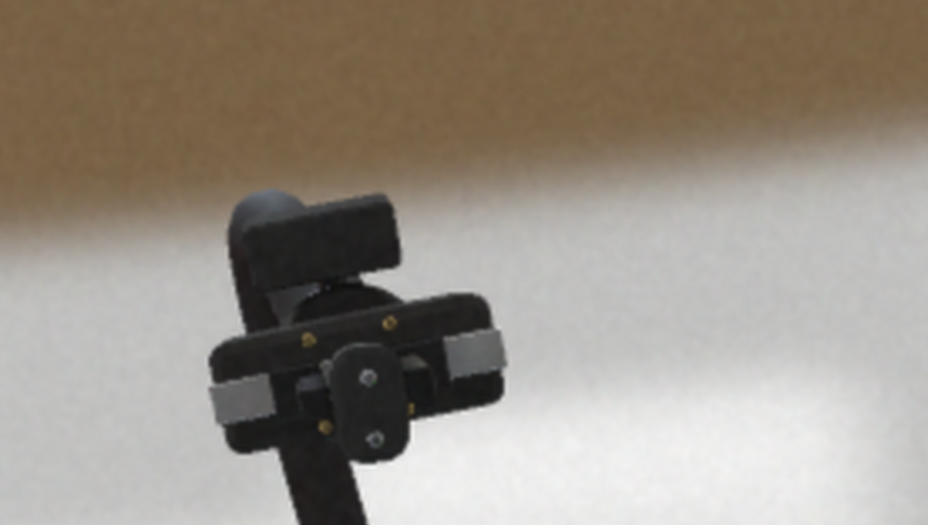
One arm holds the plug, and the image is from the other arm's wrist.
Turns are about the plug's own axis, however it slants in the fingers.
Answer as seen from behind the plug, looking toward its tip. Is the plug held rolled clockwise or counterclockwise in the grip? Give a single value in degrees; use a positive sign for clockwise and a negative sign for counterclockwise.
-5
